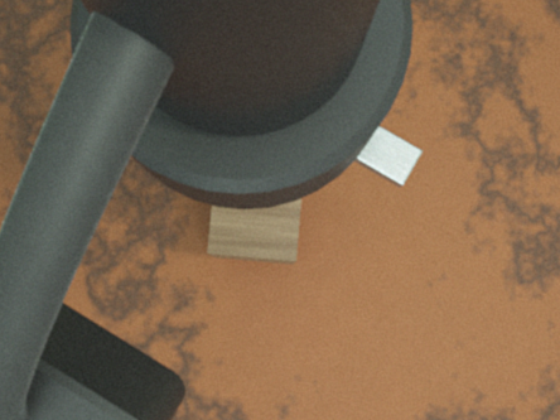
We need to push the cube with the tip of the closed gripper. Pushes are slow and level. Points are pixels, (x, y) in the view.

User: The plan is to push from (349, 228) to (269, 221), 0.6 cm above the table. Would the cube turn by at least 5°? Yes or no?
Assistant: No
